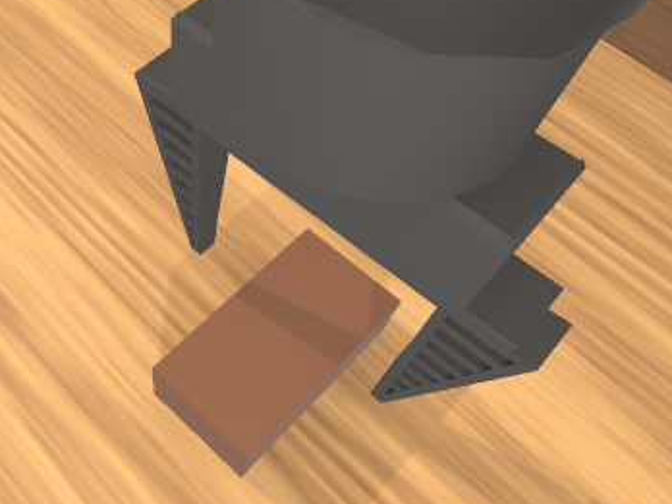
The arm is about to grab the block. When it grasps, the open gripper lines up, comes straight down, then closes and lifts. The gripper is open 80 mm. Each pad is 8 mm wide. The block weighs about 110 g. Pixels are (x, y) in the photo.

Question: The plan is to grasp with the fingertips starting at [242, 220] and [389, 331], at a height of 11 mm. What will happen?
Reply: It's held firmly, and lifts cleanly.
